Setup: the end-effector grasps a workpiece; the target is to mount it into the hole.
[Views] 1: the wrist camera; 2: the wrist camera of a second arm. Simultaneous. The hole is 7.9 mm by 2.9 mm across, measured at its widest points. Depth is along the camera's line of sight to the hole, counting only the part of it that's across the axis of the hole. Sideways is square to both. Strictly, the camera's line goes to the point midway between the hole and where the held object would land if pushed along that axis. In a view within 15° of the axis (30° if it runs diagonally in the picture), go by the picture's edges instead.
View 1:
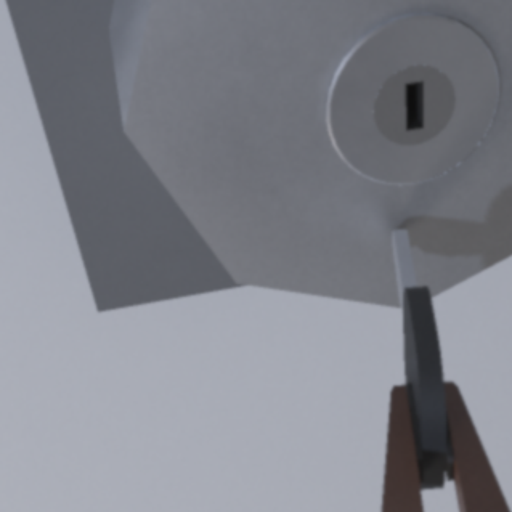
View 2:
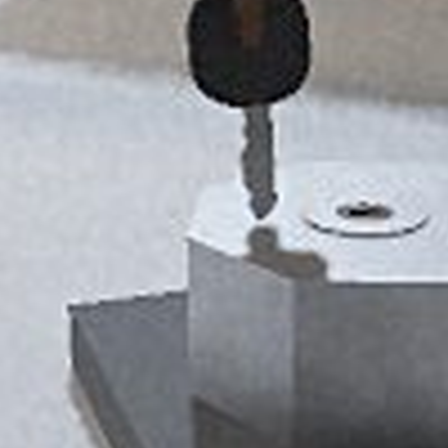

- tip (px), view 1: (398, 237)
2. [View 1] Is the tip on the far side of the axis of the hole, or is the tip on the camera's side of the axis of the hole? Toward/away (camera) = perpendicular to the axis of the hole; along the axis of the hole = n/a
far side
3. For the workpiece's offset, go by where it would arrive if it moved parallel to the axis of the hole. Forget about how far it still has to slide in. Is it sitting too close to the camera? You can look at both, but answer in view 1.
No
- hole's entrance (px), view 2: (365, 212)
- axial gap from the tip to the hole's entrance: 0.4 mm
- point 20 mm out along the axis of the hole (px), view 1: (452, 171)
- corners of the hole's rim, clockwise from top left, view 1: (405, 83), (423, 80), (423, 128), (406, 130)
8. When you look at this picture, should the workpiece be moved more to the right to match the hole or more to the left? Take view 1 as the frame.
right
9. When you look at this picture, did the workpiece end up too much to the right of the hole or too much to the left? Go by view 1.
left
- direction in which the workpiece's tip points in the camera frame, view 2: [0.06, 0.99, 0.15]
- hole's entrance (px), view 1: (414, 106)
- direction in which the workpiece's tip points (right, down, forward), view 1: [-0.08, -0.71, 0.70]
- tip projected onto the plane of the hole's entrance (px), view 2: (260, 219)
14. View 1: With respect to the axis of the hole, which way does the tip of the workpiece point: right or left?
right
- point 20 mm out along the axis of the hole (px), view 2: (367, 125)
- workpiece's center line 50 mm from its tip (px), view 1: (432, 448)
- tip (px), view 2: (260, 217)
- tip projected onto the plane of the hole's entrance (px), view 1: (398, 236)
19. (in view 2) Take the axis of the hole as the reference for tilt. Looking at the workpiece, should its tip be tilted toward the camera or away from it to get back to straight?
away
